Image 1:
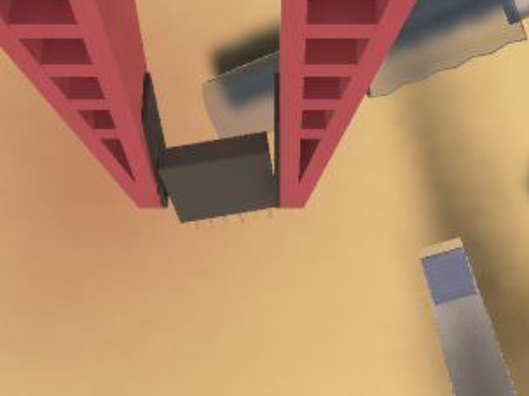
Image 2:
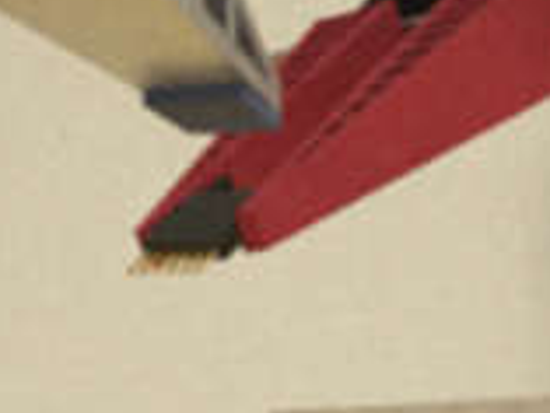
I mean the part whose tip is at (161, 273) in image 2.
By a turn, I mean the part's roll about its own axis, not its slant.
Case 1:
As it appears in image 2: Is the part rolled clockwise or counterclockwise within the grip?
Clockwise

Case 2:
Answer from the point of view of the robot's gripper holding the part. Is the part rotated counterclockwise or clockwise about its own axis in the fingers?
Counterclockwise

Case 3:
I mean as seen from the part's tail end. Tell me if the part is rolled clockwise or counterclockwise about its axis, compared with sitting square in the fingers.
Counterclockwise

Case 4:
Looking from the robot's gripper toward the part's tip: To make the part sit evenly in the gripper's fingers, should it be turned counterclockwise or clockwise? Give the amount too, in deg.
Clockwise, 9°
